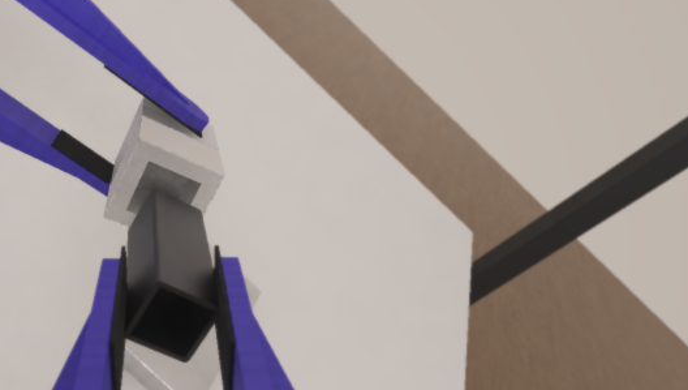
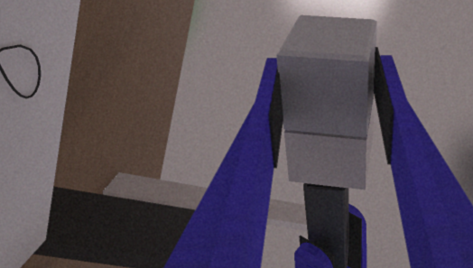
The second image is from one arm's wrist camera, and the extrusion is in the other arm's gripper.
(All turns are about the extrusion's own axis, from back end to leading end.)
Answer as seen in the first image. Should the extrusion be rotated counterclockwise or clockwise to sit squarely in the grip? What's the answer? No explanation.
counterclockwise

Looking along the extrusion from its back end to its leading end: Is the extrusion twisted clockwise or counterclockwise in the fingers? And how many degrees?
clockwise, 29°

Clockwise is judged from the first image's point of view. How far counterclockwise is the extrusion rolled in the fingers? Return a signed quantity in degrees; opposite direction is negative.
-29

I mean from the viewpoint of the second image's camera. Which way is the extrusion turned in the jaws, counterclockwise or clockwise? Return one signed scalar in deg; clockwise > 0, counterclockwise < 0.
-29

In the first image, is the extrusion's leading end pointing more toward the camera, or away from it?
away
